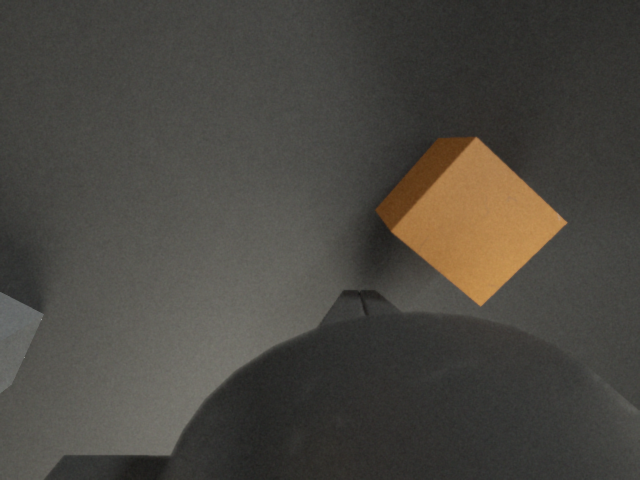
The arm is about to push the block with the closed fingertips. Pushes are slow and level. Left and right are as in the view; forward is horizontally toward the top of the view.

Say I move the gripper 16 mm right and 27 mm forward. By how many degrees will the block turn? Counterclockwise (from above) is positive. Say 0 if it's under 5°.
-19
